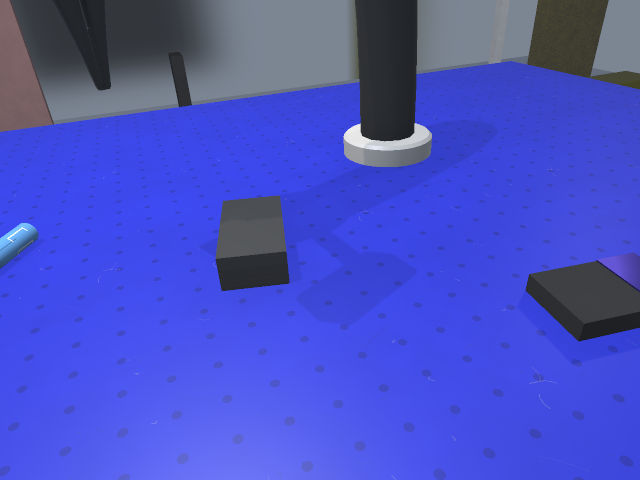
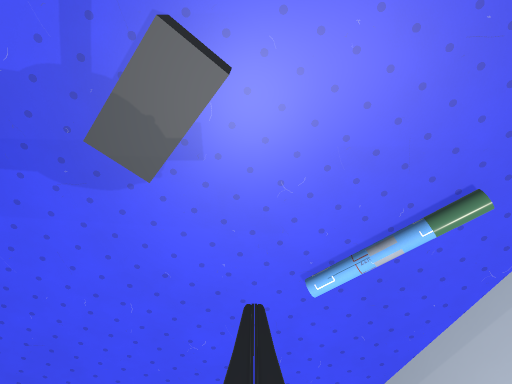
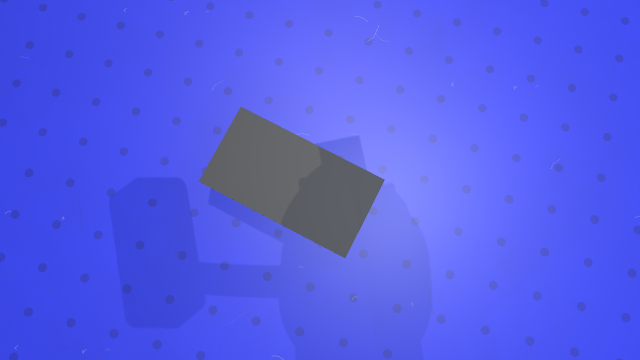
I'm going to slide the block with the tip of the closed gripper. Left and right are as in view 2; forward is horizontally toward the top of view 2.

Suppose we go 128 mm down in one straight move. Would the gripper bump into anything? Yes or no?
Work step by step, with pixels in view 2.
Path of the gripper's tip: (254, 307) to (254, 160)
Height above the table: 118 mm to -10 mm
After 119 mm, a finger hits the table at (255, 169).
Answer: Yes
